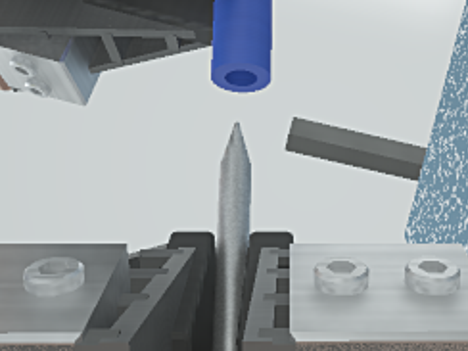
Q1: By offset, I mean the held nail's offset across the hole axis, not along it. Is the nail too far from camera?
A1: No
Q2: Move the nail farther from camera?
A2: Yes
